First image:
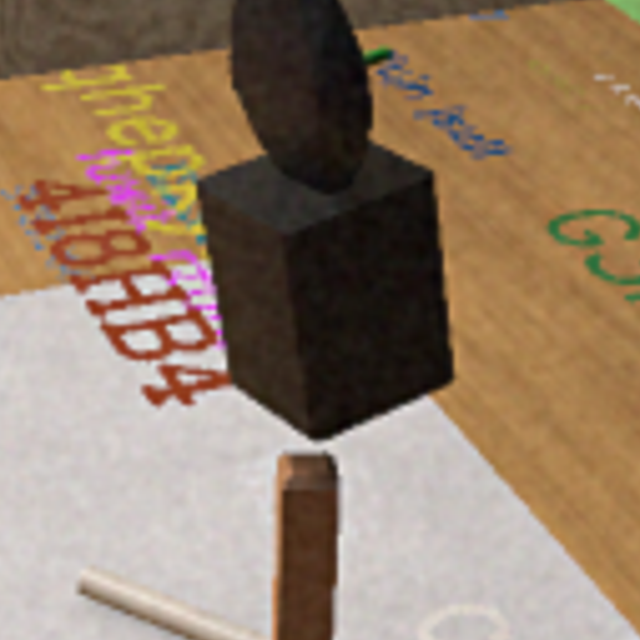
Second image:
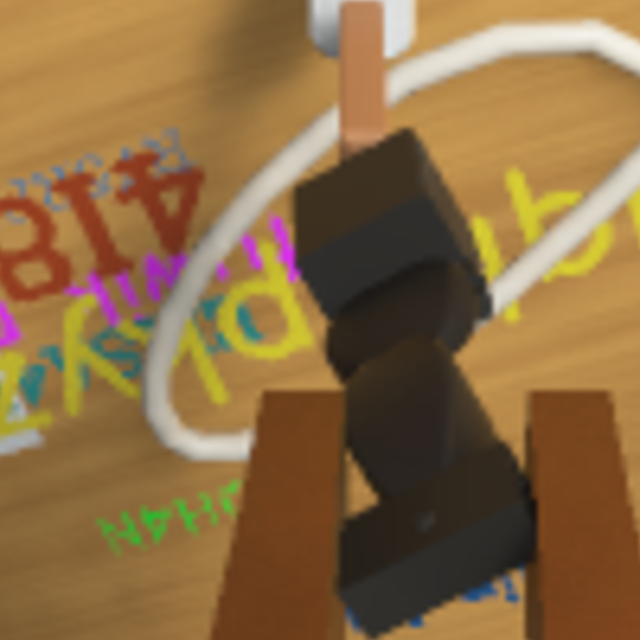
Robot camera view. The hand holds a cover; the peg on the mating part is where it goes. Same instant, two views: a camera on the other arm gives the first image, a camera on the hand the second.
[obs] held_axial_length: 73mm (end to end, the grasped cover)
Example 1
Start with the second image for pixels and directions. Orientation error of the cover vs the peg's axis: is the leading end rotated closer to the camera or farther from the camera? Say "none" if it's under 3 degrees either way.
farther

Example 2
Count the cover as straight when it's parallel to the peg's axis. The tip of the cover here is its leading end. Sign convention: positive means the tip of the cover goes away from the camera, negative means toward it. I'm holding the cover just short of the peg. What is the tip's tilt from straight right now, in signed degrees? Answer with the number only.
8.7

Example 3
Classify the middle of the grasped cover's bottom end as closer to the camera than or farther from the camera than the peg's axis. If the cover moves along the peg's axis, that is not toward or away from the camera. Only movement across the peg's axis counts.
farther

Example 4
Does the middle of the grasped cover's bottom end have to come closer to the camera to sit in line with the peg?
yes

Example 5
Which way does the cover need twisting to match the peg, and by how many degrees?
Clockwise, 27.2°

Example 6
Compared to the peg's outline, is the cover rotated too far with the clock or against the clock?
against

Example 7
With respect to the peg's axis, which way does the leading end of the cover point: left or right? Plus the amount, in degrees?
left, 2.9 degrees

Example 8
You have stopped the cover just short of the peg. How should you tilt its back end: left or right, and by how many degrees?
Left, 2.9°

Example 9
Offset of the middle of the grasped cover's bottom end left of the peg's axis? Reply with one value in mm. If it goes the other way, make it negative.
-2.0

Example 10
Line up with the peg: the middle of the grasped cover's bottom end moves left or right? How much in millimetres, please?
left, 2.0 mm

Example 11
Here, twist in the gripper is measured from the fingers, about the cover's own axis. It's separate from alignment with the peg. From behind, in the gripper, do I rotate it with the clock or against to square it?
with

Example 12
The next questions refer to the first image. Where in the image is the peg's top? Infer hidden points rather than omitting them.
(308, 463)

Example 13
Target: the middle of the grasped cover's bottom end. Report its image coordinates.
(341, 383)

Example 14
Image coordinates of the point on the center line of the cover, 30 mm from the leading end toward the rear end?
(297, 63)

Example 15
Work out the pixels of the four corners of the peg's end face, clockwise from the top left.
(282, 450), (330, 449), (335, 475), (287, 477)

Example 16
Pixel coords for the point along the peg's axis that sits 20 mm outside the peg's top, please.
(315, 267)

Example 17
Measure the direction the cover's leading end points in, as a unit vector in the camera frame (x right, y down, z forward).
[0.14, 0.83, 0.55]

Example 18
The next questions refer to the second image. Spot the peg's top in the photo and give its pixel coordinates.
(363, 157)

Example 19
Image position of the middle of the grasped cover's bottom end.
(382, 212)

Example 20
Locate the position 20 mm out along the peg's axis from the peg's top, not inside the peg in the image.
(364, 253)

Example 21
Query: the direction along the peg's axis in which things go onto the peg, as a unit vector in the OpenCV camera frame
[-0.04, -0.61, 0.80]

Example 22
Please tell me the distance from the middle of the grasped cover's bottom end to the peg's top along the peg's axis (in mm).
7.2 mm

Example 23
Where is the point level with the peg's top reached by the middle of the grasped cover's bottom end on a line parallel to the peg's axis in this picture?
(381, 180)

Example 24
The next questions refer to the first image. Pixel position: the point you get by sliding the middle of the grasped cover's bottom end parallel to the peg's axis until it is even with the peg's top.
(338, 449)

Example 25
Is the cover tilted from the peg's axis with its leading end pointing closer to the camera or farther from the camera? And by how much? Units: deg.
closer, 1.8 degrees

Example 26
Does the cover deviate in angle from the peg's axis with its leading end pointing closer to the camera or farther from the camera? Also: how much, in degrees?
closer, 1.8 degrees
